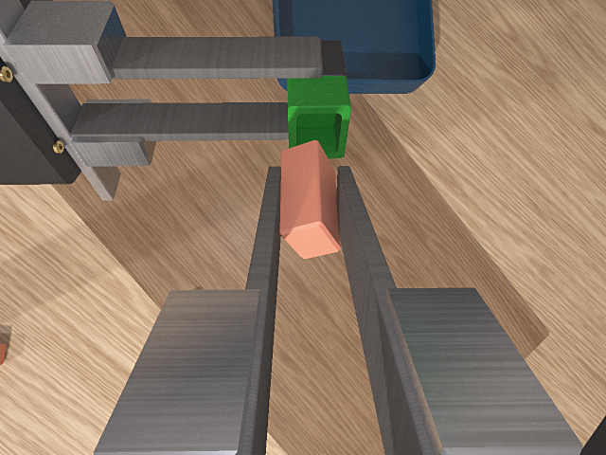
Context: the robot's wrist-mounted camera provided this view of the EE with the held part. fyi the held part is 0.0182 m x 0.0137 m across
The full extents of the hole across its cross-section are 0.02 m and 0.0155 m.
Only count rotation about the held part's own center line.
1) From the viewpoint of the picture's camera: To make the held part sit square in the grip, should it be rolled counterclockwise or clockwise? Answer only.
clockwise
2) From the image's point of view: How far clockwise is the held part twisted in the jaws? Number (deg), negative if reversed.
-25
